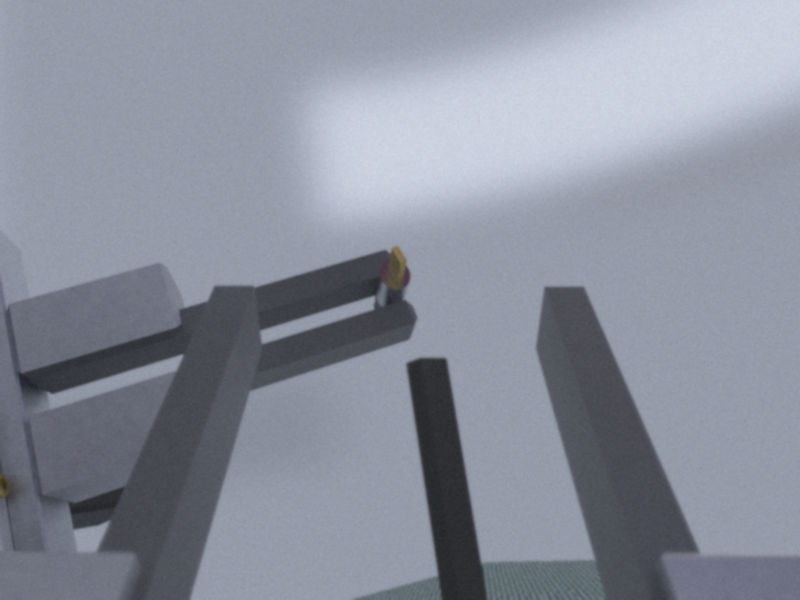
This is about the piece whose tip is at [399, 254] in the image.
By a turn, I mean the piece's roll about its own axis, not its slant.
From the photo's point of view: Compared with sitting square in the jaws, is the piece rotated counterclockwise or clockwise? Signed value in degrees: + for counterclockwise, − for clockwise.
9
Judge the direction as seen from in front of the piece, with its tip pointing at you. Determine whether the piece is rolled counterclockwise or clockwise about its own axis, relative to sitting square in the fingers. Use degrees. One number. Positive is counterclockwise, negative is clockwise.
9
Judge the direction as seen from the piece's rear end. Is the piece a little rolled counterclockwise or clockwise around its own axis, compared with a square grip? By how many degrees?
clockwise, 9°
